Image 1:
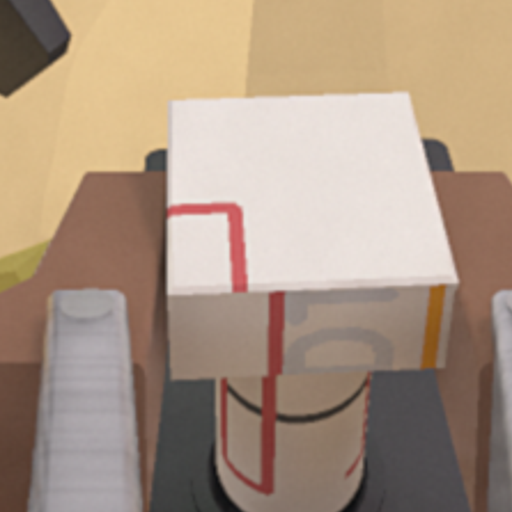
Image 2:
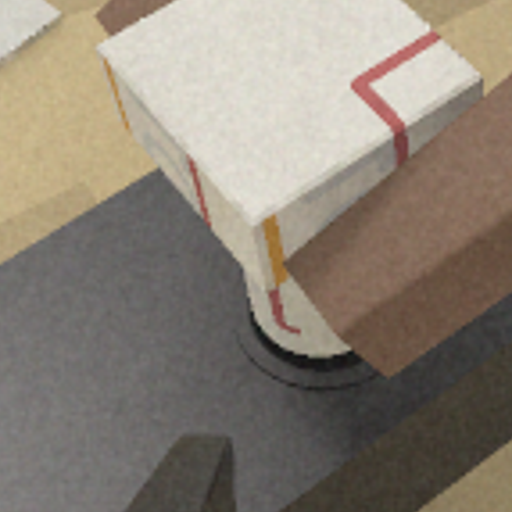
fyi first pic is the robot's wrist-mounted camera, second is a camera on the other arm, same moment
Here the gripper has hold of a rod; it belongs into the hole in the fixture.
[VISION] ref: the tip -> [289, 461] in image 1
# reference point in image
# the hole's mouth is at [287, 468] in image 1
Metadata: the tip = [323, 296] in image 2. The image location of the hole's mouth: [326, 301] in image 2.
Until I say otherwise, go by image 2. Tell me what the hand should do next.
It's lined up and straight, so slide it straight in.
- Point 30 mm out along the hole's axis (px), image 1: [292, 297]
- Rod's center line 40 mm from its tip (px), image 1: [298, 221]
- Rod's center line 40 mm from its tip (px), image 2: [292, 95]
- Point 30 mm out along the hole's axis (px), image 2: [305, 161]
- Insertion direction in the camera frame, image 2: [0.01, 0.54, 0.84]
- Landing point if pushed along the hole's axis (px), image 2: [324, 300]
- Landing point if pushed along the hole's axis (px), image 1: [289, 467]
